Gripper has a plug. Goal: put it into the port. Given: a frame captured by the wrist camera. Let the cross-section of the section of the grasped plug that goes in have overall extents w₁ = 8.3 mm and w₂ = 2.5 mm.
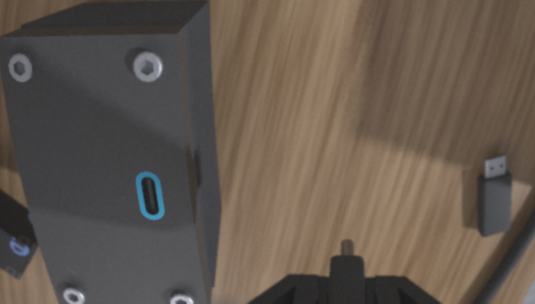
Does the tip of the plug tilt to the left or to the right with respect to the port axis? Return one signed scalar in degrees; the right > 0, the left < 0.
11

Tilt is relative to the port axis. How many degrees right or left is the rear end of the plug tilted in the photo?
11° left.

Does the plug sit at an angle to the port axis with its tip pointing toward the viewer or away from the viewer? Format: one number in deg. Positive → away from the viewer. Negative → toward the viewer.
-2

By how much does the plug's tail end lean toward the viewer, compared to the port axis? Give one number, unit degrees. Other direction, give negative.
-2

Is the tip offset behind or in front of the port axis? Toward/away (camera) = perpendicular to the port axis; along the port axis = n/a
behind

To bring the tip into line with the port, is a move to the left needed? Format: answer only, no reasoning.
yes
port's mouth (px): (150, 196)
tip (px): (347, 255)
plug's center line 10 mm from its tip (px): (346, 289)
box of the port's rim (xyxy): [141, 176, 159, 214]
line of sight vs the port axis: 32°
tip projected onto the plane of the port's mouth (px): (340, 232)
